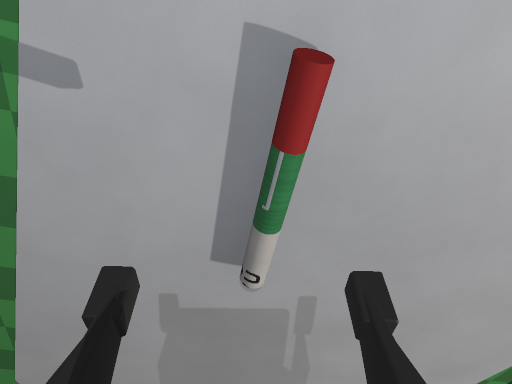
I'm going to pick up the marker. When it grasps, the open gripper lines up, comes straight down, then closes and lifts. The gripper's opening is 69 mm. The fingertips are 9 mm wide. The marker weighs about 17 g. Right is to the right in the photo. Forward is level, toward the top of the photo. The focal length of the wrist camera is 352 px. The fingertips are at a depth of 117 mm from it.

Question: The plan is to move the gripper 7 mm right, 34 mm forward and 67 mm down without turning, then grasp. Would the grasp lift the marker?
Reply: Yes.

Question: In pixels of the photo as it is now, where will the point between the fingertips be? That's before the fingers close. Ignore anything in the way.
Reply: [262, 95]

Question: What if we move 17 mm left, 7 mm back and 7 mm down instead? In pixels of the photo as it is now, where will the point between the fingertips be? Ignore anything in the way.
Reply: [196, 274]

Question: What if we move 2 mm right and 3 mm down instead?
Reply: [248, 270]

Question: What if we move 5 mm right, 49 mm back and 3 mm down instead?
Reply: [257, 342]

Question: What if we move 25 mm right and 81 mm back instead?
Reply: [299, 381]
